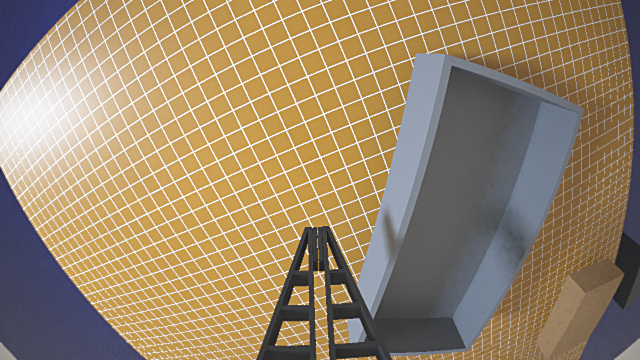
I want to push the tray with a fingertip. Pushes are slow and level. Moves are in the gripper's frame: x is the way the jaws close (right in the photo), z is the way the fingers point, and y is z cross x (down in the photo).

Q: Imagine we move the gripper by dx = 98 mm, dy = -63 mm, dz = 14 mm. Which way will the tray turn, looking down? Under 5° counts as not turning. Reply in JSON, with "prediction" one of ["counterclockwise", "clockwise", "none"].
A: {"prediction": "clockwise"}

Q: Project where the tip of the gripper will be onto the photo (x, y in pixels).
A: [512, 103]

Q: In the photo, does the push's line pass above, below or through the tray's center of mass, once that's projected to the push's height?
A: Above it

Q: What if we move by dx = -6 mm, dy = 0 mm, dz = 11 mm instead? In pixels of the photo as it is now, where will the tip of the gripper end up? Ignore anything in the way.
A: [305, 217]

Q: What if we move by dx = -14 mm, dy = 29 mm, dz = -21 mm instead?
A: [292, 299]
